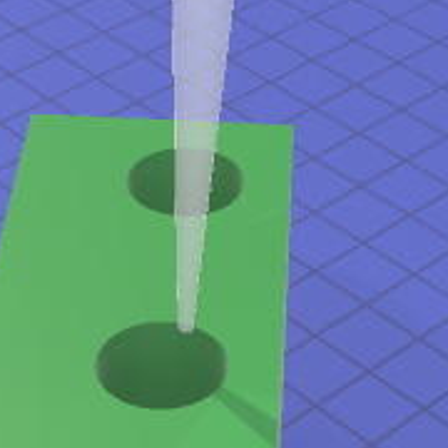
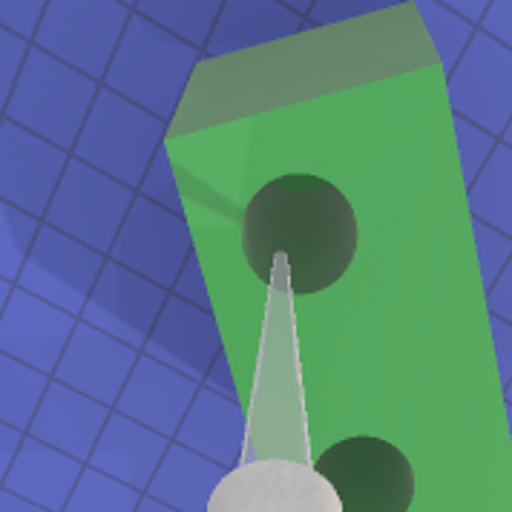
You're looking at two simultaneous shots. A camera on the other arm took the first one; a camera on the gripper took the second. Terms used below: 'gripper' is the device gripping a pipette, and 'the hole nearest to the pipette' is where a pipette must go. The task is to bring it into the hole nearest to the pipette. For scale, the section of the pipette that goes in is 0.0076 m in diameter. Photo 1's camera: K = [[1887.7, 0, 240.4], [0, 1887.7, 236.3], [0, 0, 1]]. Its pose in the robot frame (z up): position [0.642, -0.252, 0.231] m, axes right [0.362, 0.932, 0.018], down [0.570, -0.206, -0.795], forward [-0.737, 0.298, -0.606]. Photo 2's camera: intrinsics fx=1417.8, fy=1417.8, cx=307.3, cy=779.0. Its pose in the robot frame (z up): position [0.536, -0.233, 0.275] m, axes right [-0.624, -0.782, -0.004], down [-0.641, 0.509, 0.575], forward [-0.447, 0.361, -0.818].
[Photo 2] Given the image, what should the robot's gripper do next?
Tilt the pipette's back end 9° up in the image, pivoting on its tip. Then slide it straight in.
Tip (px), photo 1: (185, 328)
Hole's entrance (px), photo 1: (161, 364)
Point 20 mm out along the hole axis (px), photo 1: (160, 208)
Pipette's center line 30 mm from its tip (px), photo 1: (199, 56)
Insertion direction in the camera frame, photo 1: [-0.02, 0.80, 0.61]
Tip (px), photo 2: (280, 257)
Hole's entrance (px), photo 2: (299, 235)
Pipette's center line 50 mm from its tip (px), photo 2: (275, 499)
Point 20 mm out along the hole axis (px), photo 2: (297, 284)
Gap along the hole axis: 4.3 mm
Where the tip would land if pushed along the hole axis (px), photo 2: (281, 247)
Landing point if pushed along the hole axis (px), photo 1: (185, 360)
